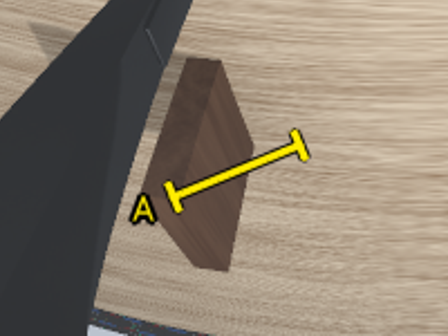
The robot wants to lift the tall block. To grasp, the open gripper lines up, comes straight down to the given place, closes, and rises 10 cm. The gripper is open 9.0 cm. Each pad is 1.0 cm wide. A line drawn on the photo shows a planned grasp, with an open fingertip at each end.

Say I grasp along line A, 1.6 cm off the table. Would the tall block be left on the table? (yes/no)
yes
